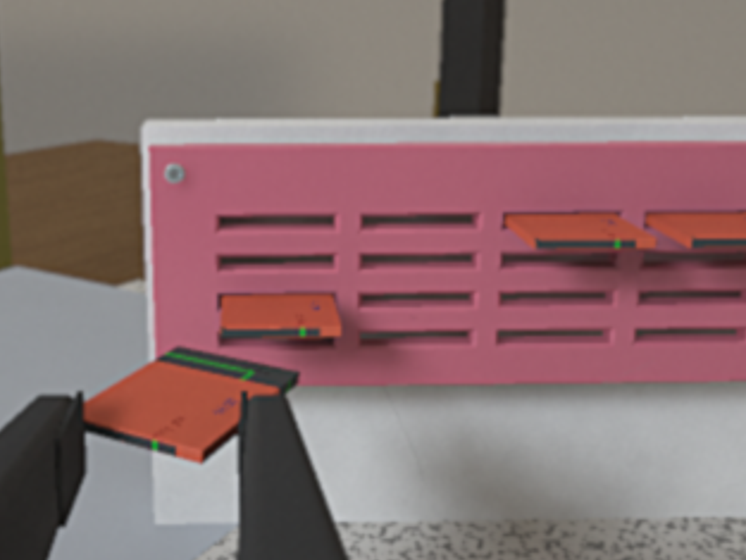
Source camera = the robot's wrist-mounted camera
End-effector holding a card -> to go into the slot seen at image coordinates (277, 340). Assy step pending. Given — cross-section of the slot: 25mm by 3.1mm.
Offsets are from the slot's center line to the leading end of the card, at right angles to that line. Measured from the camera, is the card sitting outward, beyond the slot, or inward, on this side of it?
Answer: Inward

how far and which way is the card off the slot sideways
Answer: 7.9 mm left

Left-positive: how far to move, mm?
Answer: -7.9 mm

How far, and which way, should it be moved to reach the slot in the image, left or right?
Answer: 7.9 mm right

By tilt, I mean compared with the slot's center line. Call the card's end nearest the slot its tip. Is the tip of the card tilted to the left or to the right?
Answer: The tip is tilted to the right.
